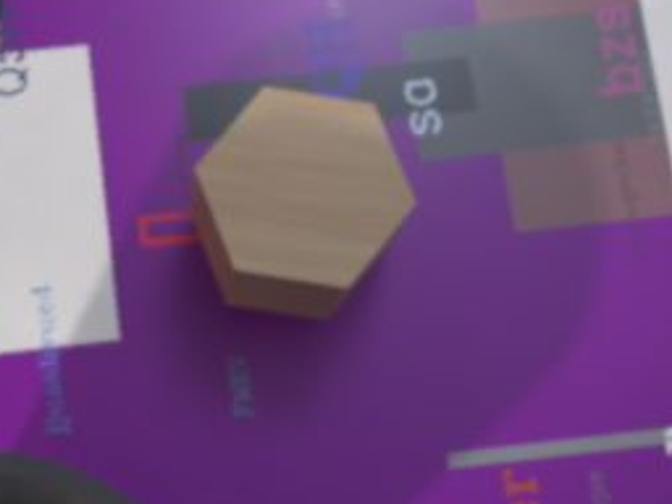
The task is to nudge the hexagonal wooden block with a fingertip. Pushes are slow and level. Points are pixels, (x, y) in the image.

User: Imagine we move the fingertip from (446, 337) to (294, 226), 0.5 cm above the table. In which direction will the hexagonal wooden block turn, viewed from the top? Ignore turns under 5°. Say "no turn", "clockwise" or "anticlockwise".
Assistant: no turn
